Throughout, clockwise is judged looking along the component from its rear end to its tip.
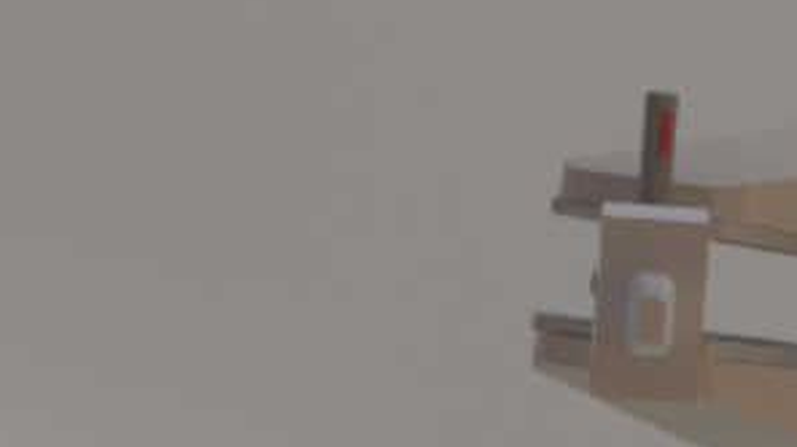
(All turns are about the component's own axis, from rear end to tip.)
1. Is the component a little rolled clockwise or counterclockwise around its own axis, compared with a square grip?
clockwise
